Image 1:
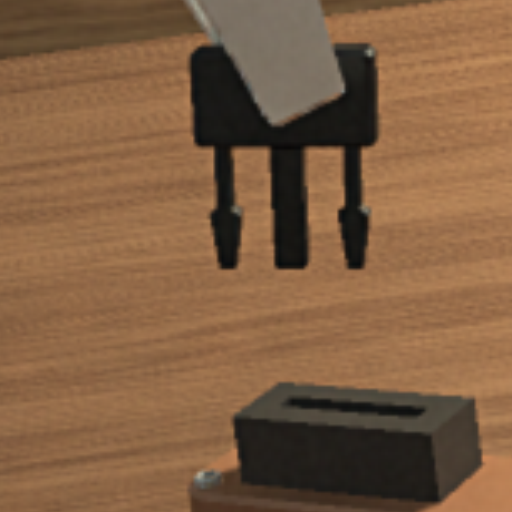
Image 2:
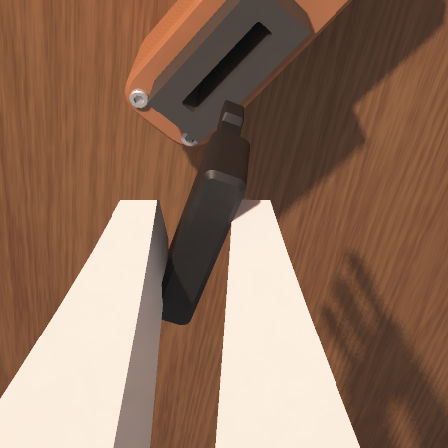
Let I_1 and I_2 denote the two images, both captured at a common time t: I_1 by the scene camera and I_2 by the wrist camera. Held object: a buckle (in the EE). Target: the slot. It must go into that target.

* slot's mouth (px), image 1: [352, 407]
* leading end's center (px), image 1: [292, 266]
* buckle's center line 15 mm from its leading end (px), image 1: [289, 186]
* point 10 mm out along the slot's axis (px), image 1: [345, 356]
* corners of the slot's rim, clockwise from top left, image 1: [277, 406], [290, 396], [429, 407], [416, 417]
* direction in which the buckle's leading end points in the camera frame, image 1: [0.03, 0.98, 0.21]
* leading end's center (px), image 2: [215, 154]
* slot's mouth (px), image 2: [225, 69]
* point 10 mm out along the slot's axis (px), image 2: [223, 87]
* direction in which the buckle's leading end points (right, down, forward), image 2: [0.00, -0.55, 0.83]
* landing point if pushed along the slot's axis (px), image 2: [222, 96]
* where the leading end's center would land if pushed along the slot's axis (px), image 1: [313, 413]

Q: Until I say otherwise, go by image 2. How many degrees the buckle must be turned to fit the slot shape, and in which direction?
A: 22° clockwise

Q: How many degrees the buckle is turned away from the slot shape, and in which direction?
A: 22° counterclockwise

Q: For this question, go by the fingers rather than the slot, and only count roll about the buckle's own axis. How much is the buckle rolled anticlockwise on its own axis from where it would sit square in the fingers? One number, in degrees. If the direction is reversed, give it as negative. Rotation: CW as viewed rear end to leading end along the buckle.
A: -22

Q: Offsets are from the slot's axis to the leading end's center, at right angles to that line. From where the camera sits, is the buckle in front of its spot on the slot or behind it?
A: behind

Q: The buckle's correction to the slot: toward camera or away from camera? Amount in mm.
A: Toward camera, 7 mm.

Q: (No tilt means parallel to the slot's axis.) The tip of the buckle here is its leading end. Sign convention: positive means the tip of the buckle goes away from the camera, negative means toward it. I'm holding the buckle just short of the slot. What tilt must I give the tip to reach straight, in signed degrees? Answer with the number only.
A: -5

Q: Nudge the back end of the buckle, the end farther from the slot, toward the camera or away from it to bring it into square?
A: Away from it

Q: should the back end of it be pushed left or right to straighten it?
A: right

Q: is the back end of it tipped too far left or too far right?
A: left

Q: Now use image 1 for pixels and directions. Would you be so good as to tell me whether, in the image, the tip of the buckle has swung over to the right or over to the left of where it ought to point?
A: It has swung 5° over to the left.

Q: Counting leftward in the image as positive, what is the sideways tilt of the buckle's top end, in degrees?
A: -5°
